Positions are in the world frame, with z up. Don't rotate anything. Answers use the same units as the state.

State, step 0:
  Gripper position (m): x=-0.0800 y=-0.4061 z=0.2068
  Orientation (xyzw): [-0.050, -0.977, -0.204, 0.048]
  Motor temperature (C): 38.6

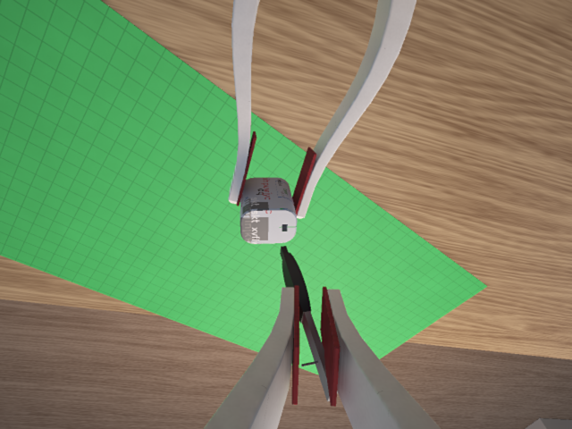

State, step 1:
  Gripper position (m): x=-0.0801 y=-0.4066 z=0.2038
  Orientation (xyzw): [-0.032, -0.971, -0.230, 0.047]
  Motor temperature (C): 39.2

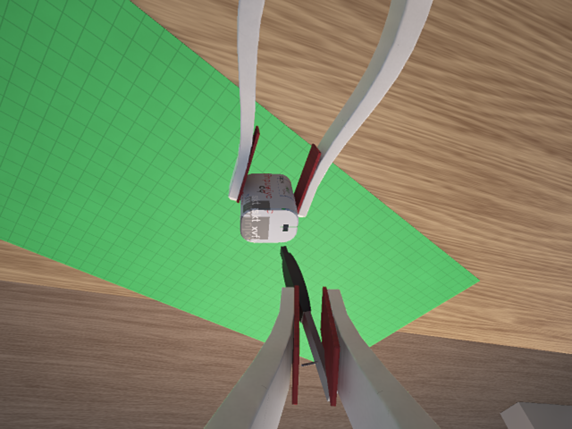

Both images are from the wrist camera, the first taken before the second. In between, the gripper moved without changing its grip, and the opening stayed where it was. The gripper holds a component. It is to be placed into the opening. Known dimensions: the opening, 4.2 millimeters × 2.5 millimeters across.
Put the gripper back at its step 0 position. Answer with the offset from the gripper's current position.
x=0.0001 y=0.0005 z=0.0030
